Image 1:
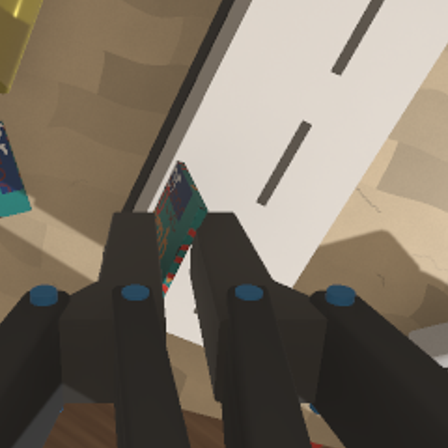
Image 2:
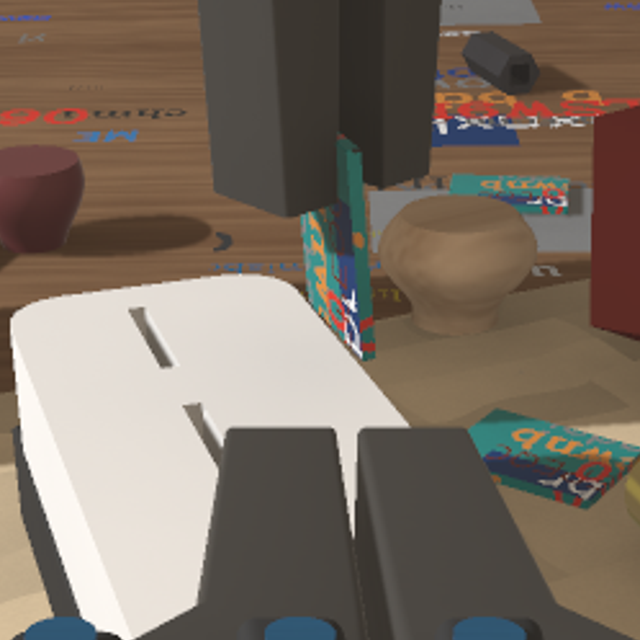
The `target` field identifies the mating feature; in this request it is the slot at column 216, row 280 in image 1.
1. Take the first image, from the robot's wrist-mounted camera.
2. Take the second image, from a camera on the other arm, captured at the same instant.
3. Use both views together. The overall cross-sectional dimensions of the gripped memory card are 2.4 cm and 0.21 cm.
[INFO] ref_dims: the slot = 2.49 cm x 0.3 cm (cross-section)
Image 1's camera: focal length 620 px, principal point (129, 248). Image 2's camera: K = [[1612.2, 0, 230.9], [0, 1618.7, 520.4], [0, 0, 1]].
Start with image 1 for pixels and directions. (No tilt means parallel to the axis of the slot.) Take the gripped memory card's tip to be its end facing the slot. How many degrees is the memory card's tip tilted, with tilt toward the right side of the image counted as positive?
-4°
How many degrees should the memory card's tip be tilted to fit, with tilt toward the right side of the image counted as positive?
4°
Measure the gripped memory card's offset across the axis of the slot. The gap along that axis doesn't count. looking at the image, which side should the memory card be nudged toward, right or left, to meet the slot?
right
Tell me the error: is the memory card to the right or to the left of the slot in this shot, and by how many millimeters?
To the left, 10.1 millimeters
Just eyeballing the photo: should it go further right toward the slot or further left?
It should go further right.
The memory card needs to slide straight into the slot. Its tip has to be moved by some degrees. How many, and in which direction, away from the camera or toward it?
3 degrees, away from the camera.
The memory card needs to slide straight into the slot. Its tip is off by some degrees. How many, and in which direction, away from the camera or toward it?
3 degrees, toward the camera.
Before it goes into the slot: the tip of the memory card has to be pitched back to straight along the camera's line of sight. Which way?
Away from the lens
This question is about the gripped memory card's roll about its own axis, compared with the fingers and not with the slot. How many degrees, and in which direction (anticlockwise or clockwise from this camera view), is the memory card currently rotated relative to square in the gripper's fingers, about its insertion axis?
23°, clockwise
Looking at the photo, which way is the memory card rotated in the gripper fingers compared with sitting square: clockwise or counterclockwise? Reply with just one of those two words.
clockwise
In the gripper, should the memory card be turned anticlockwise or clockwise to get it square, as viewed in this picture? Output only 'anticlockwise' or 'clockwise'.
anticlockwise
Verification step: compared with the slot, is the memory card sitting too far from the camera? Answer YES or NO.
NO
